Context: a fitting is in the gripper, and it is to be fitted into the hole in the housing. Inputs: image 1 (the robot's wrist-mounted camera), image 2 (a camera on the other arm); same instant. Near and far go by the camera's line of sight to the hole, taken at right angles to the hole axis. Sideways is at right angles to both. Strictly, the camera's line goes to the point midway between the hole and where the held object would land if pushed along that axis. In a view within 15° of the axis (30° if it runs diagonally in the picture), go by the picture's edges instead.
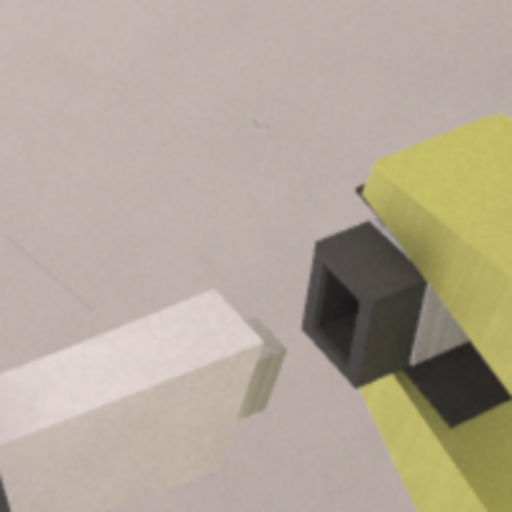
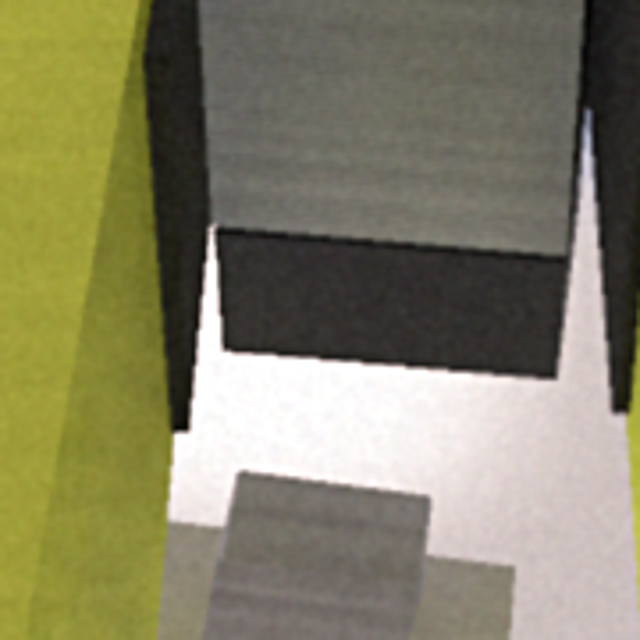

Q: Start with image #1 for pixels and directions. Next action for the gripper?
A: Tilt the fitting's rear end 10° further from the camera, pivoting on its leading end. Roll it 3° anticlockwise, as seen from its rear end. Shift the fitting 1.3 mm toward the top of the picture and 4.0 mm further from the camera. Then push it straight in.
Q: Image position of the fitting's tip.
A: [262, 362]
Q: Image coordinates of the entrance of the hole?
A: [335, 315]
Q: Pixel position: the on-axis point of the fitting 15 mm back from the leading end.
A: [131, 413]
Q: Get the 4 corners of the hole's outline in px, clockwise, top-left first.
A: [325, 268], [357, 301], [345, 362], [315, 328]
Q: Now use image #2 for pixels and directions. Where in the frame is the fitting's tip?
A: [328, 526]
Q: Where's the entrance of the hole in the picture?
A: [408, 272]
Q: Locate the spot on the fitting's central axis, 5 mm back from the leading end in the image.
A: [310, 607]
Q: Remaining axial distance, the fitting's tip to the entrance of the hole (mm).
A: 11.2 mm
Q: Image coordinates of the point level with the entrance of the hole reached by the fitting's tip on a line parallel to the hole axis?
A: [324, 340]
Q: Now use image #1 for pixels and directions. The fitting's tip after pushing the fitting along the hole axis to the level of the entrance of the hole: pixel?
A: [361, 321]
